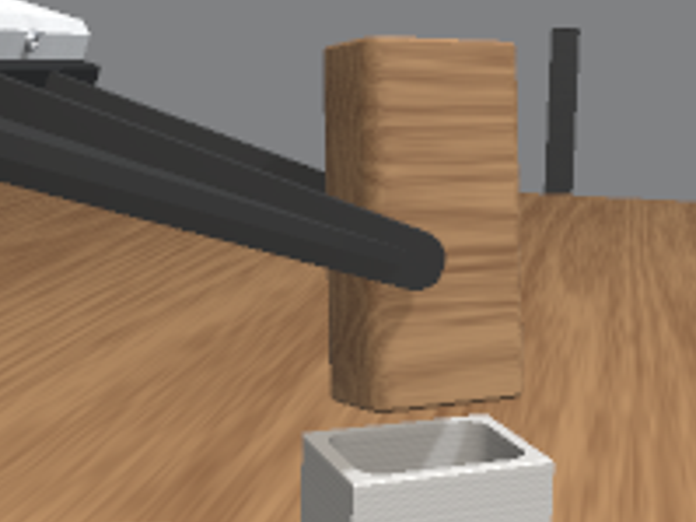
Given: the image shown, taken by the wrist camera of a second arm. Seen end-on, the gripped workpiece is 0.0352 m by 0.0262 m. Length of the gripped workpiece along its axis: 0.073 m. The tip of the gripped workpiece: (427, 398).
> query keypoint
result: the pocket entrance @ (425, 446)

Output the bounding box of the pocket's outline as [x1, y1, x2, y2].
[321, 418, 533, 477]

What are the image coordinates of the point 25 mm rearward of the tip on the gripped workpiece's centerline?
(424, 277)

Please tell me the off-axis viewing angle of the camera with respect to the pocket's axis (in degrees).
72°

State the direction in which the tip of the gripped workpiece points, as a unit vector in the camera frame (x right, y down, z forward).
[0.02, 1.00, 0.00]

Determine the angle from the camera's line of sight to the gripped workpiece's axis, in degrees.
81°

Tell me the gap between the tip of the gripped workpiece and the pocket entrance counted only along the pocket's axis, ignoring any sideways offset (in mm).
10 mm

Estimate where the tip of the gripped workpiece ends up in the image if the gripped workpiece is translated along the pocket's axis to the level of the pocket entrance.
(425, 445)

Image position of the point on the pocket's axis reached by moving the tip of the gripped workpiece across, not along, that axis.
(427, 398)

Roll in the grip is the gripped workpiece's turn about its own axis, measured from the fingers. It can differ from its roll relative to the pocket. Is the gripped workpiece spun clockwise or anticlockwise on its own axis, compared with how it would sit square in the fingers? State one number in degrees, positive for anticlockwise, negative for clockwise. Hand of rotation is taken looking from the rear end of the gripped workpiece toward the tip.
28

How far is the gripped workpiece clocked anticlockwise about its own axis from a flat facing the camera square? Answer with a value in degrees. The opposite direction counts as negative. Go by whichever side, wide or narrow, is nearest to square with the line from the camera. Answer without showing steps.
27

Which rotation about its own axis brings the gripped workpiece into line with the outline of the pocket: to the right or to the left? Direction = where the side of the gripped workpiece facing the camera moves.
Left

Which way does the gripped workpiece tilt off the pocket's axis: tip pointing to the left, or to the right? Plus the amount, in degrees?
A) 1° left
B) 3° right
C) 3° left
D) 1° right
B

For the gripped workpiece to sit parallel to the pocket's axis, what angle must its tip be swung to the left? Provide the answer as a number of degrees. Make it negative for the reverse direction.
3

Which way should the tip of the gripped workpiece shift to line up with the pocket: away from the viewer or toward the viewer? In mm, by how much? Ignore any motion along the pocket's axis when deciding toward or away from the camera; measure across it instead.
Can't tell exactly from this view: somewhere between 9 mm toward and 2 mm away. I'd look again from closer, or from another side.

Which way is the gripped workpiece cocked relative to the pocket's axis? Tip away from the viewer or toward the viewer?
Toward
